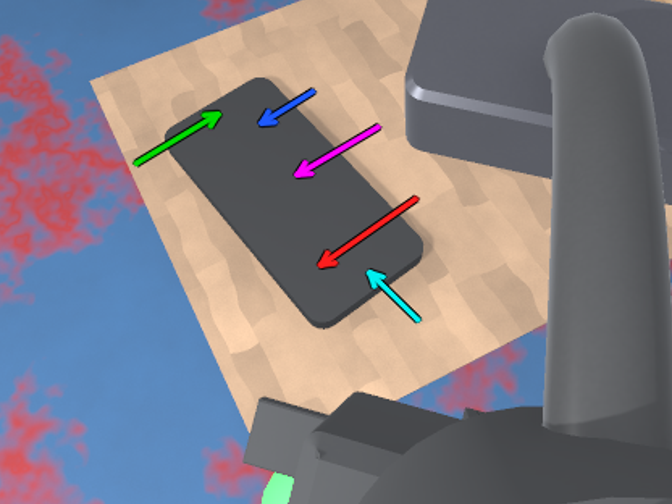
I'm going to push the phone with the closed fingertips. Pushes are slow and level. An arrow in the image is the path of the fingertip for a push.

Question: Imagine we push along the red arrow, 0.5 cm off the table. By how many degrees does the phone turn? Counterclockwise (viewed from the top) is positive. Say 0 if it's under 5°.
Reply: -32
